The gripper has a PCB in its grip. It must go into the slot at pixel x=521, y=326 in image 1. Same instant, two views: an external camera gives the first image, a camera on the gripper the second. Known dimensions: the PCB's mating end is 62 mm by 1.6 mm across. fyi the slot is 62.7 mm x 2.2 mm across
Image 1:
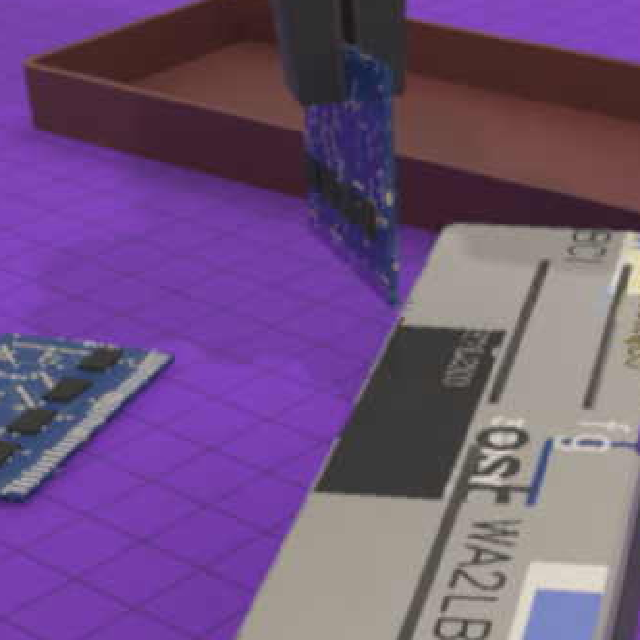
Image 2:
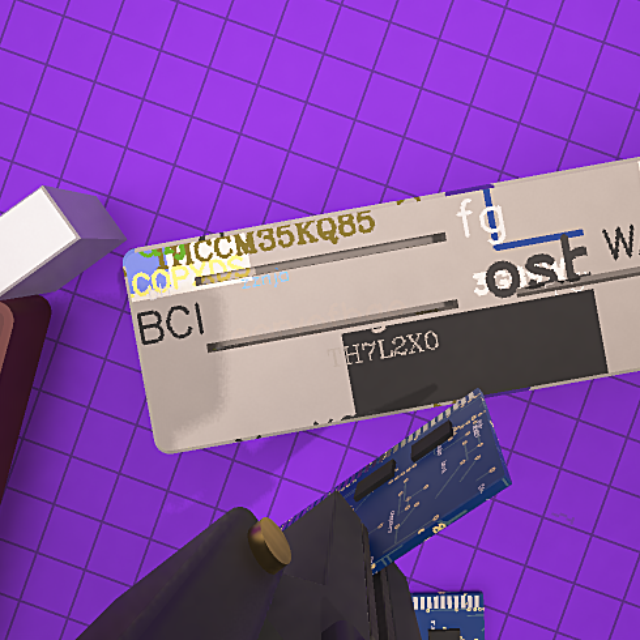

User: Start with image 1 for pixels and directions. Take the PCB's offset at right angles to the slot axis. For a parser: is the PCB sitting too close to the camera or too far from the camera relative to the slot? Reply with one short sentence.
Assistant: It is too far from the camera.
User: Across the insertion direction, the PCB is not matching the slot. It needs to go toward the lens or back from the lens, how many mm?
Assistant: Toward the lens, 4.5 mm.
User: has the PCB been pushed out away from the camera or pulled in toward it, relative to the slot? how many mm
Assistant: pushed out away from the camera, 4.5 mm
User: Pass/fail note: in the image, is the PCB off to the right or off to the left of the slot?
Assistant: Off to the left
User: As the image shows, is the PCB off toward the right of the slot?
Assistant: No
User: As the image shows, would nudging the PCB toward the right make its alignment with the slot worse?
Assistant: No
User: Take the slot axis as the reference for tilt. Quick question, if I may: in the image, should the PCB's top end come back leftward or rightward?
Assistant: It should come back 1.9° leftward.
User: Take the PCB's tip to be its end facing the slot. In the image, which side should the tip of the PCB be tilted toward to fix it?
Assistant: Right
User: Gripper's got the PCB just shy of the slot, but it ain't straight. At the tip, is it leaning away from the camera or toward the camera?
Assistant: Toward
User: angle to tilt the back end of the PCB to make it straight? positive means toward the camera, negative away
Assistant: +9.7°
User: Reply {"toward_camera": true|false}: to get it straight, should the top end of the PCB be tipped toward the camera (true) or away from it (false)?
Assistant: {"toward_camera": true}
